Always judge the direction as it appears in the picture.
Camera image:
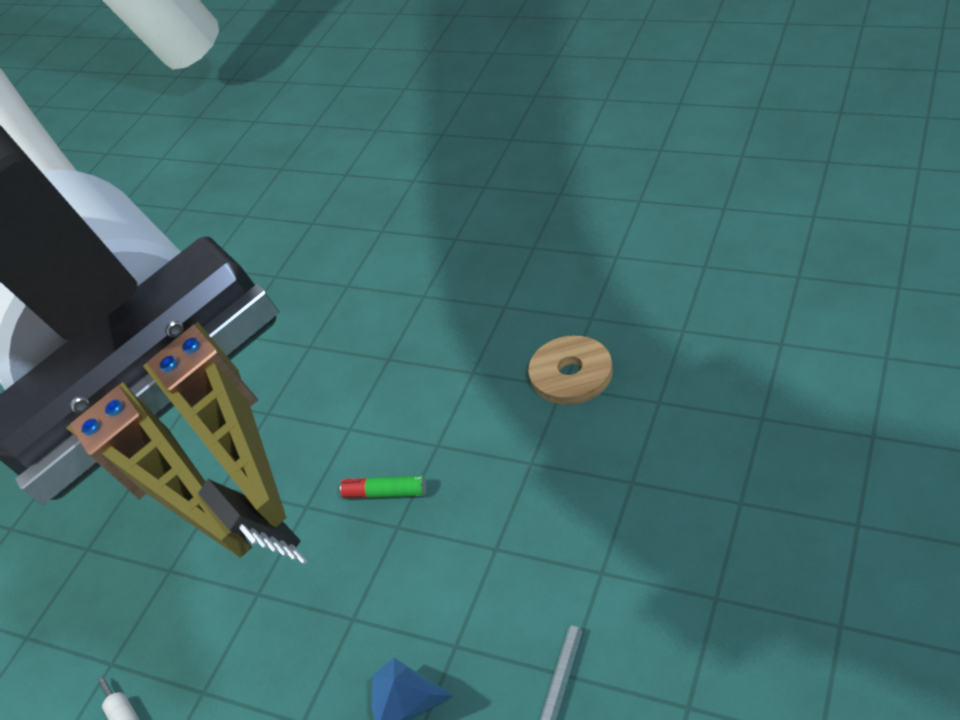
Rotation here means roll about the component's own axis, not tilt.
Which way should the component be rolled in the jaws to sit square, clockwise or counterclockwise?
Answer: clockwise
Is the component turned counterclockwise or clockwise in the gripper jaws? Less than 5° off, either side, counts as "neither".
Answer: counterclockwise
